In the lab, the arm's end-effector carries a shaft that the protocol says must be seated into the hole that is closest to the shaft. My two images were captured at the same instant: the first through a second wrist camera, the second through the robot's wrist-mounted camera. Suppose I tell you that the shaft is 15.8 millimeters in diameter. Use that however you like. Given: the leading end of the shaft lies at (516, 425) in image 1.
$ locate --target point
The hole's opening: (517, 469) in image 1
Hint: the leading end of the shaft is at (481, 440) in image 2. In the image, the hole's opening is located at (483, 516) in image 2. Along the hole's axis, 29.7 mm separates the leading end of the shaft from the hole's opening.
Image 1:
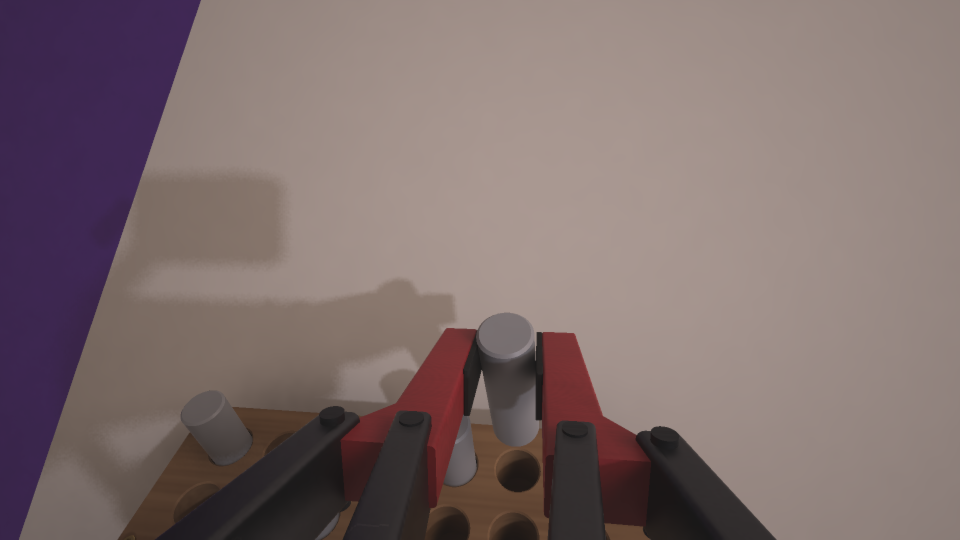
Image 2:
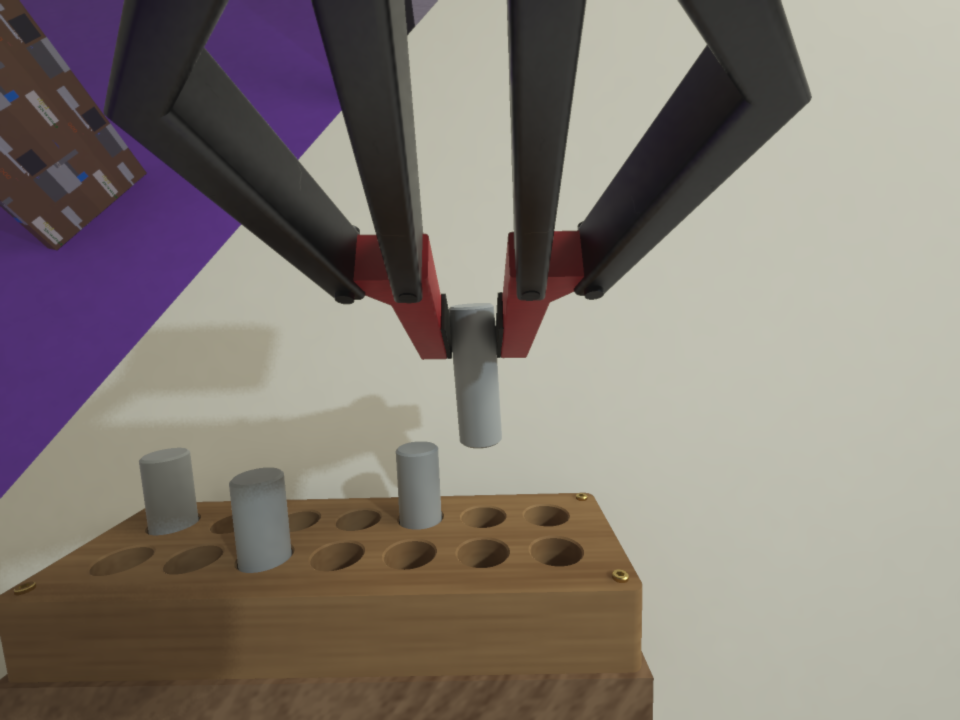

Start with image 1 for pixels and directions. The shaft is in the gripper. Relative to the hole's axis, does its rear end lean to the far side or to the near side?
near side
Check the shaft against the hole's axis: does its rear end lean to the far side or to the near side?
near side
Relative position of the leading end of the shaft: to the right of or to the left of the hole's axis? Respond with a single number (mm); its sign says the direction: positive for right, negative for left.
0.1
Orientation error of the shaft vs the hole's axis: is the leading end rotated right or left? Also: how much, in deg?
2° right
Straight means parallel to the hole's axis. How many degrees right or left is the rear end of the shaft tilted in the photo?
2° left.
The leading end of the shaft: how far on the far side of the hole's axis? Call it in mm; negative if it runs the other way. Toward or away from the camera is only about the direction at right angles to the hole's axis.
-0.1
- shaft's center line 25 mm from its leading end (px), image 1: (511, 384)
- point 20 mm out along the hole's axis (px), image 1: (516, 440)
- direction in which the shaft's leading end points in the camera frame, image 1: [0.11, 0.73, 0.67]
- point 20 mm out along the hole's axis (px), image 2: (481, 465)
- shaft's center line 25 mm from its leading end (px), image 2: (476, 375)
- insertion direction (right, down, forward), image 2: [0.03, 0.99, 0.13]
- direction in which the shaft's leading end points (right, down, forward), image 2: [0.07, 0.98, 0.21]
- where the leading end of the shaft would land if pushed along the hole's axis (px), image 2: (483, 516)
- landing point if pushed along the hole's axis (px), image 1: (517, 469)
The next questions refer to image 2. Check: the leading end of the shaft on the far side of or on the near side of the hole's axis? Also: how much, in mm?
0.1 mm to the near side
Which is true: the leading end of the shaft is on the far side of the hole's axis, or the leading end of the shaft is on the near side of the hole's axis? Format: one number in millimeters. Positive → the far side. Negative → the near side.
-0.1
